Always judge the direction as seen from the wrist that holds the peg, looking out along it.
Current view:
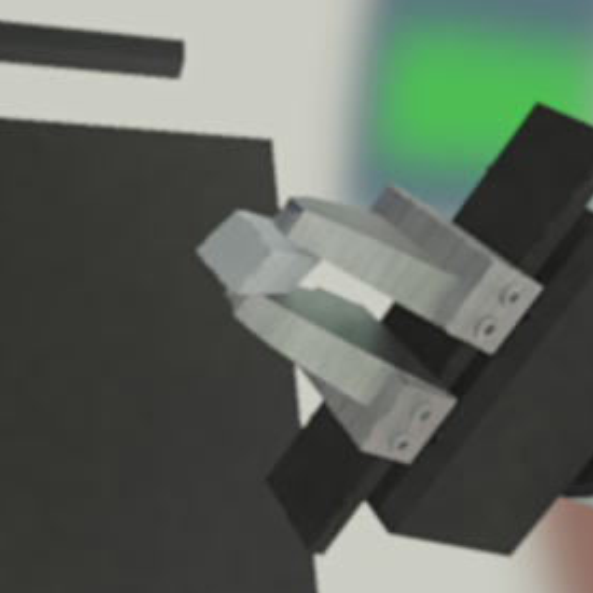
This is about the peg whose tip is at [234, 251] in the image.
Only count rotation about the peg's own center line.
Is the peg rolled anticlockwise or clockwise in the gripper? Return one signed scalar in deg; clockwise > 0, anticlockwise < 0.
-10
